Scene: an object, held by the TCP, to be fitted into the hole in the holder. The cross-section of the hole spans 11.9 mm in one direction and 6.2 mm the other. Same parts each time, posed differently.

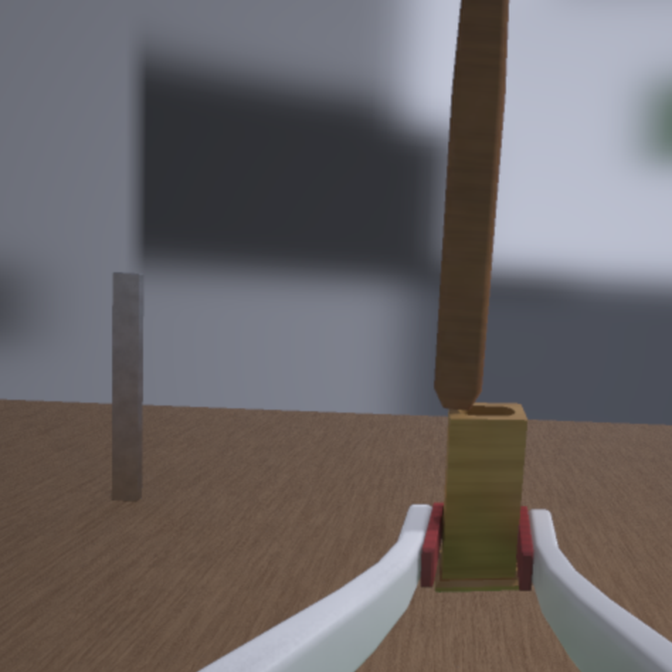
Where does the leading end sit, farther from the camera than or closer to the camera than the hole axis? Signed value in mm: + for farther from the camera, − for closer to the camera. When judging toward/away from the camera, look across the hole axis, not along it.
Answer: -0.8

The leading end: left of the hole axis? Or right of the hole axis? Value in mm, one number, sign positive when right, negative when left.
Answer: -6.3
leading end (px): (456, 407)
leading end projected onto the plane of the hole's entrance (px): (456, 410)

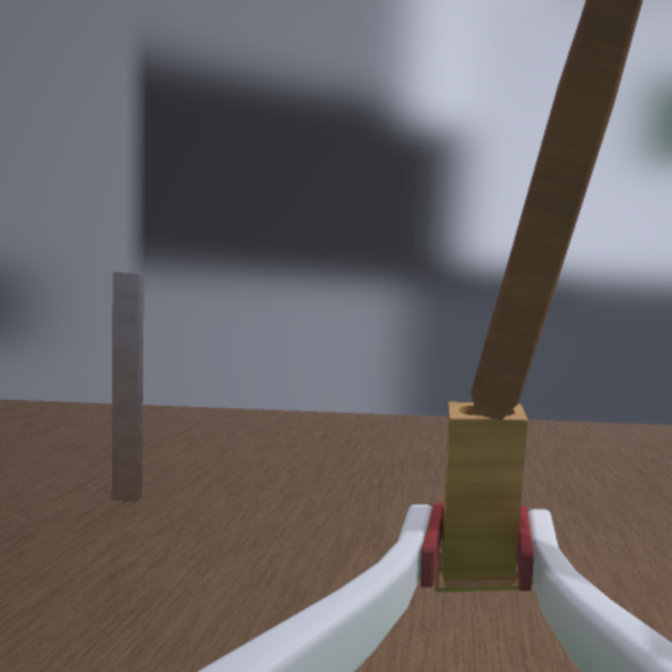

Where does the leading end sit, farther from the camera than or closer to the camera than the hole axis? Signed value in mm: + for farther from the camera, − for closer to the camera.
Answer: -5.5

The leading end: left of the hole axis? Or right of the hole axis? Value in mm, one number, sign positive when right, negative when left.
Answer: 0.6
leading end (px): (489, 414)
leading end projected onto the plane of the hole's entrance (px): (489, 420)

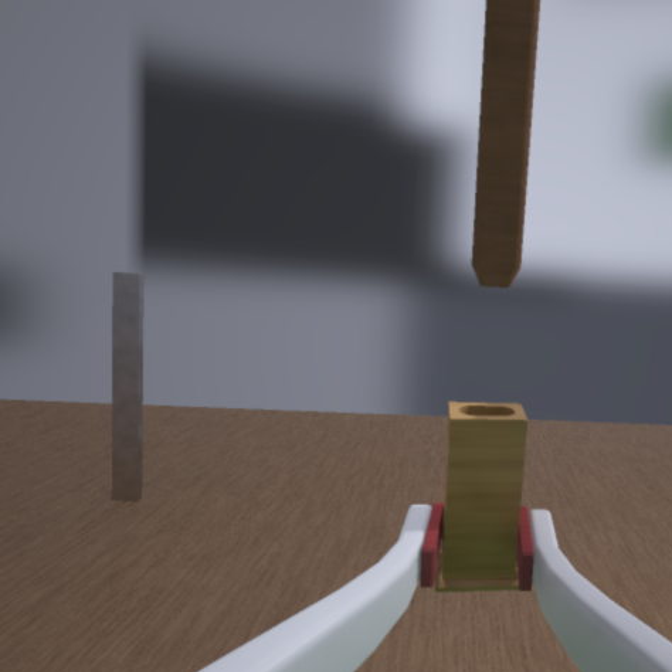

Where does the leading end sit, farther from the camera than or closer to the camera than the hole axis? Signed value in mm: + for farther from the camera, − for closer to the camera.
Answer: 0.0

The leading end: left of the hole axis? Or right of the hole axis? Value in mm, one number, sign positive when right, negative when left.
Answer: 0.0
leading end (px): (495, 286)
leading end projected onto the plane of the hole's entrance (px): (487, 410)

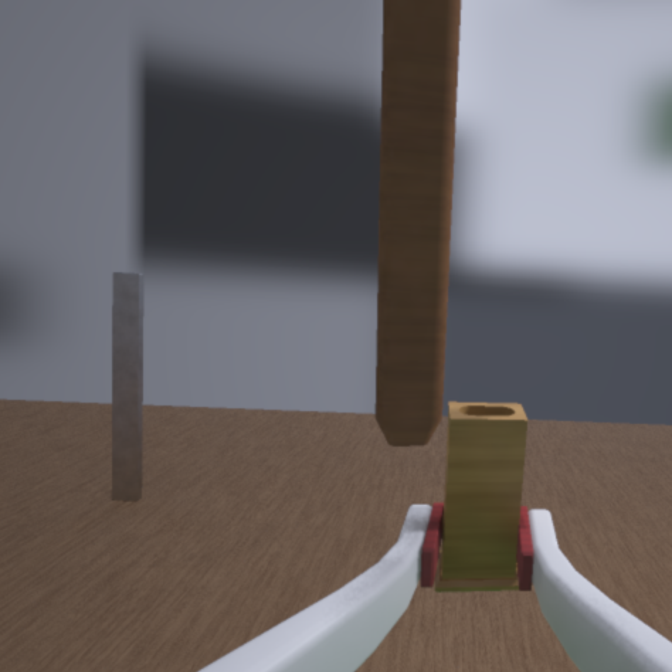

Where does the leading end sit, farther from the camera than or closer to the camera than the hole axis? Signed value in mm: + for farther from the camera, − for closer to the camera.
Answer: -31.7

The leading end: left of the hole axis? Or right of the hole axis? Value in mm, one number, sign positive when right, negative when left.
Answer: -13.4
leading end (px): (408, 442)
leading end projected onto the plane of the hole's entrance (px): (407, 478)

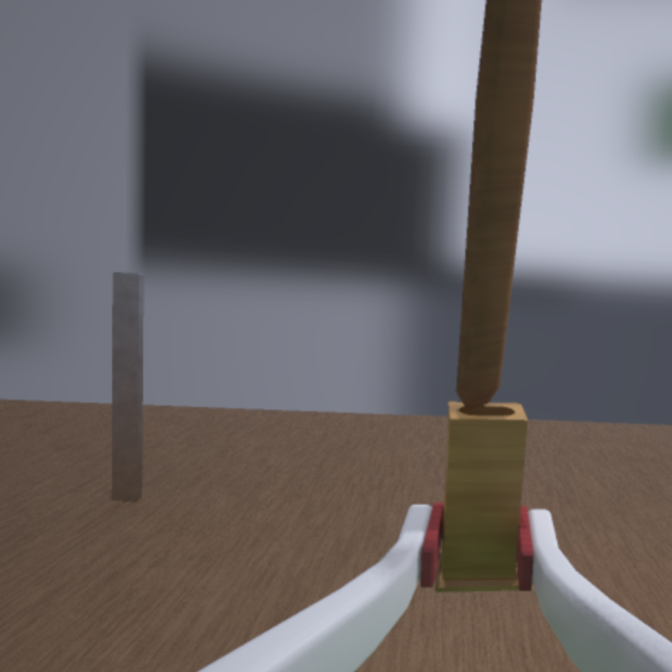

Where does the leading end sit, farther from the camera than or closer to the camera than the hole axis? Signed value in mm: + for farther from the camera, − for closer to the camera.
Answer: 2.3

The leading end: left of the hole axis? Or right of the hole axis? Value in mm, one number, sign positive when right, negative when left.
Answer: -2.2
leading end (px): (476, 402)
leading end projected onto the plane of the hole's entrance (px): (476, 406)

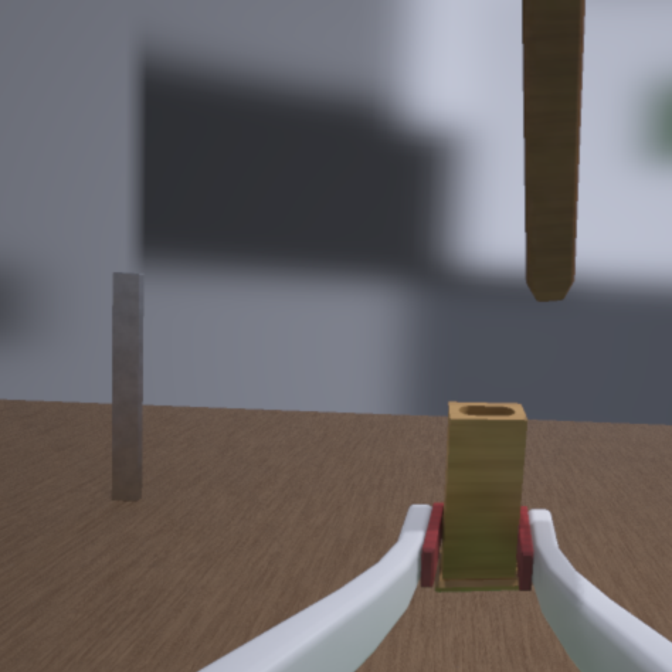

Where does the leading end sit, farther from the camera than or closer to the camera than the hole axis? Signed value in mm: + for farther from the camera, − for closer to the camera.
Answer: 1.5

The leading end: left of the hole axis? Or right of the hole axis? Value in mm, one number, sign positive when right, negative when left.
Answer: 11.2
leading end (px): (550, 298)
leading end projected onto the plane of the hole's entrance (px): (540, 412)

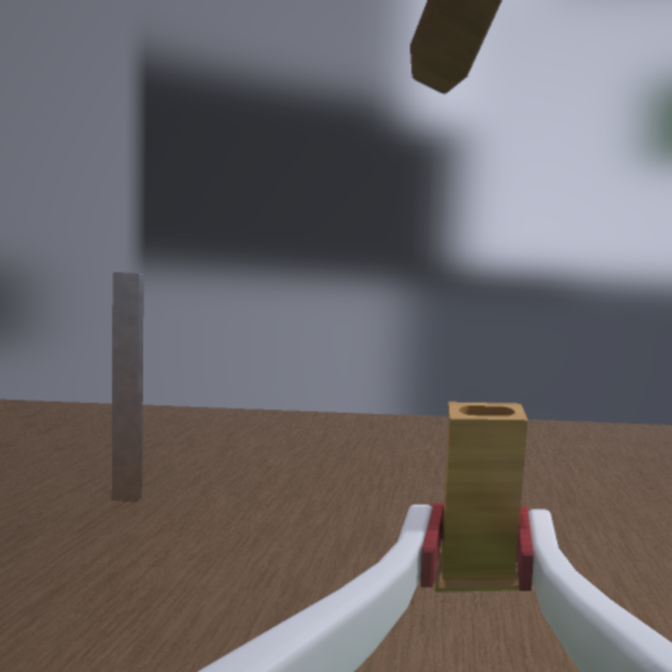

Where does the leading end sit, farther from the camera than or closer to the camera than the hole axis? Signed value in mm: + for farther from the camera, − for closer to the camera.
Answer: -14.3

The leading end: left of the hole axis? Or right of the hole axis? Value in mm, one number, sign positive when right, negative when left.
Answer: -13.4
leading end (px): (429, 85)
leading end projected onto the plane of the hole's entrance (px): (416, 434)

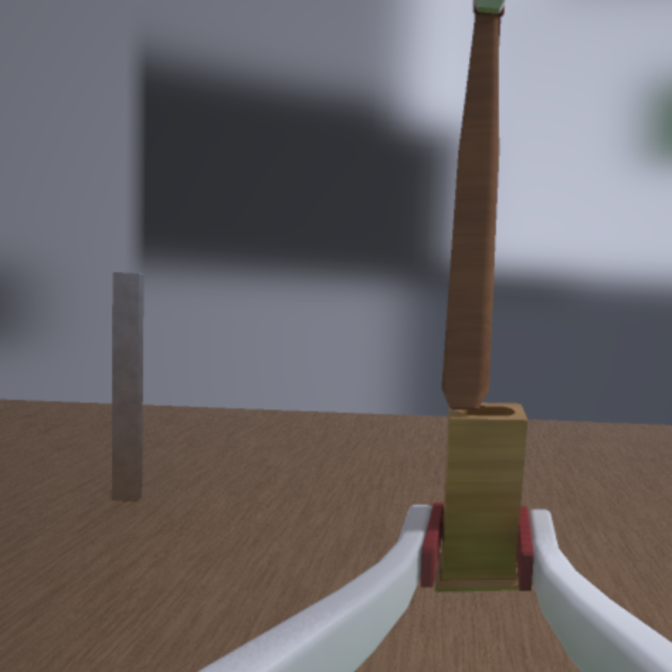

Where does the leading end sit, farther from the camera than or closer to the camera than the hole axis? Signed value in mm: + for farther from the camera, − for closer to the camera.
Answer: -2.8

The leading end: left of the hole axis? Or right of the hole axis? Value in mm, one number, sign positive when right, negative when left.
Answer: -4.7
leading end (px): (464, 408)
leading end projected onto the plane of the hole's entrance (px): (463, 414)
